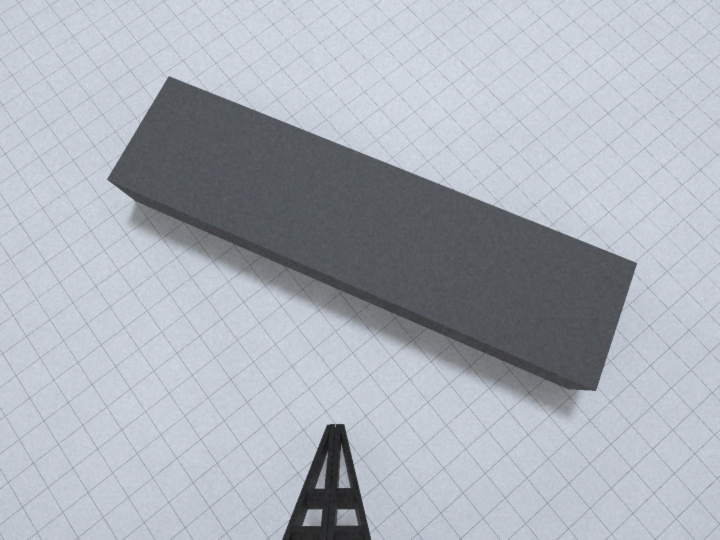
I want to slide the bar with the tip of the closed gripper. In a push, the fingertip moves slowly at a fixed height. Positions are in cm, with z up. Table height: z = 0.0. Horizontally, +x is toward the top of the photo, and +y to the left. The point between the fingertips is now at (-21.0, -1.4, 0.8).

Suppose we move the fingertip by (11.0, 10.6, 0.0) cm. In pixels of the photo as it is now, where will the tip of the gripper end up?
(52, 118)

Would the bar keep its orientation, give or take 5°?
Yes
